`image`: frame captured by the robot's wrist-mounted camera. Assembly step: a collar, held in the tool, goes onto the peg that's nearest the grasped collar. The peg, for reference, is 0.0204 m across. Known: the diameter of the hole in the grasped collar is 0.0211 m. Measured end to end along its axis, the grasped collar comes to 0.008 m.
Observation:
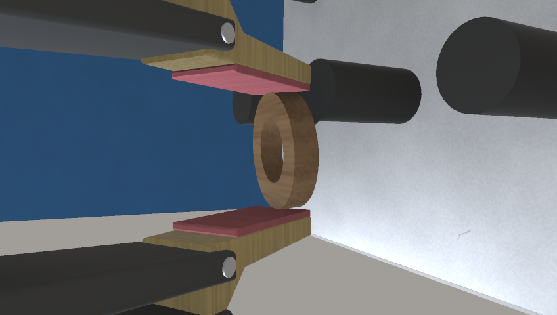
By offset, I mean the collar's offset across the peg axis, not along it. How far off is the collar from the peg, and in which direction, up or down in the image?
20.0 mm down
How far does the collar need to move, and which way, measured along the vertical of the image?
20.0 mm toward the top
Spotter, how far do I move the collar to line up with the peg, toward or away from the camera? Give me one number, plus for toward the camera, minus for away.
+3.4 mm
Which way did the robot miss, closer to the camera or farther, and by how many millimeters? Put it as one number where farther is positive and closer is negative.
+3.4 mm
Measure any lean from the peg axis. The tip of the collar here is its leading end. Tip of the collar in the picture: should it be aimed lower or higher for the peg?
lower
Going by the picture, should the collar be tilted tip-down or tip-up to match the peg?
tip-down
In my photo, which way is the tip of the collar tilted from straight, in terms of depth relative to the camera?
Toward the camera
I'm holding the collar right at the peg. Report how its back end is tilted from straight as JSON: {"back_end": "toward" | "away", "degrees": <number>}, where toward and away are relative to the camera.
{"back_end": "away", "degrees": 7.8}
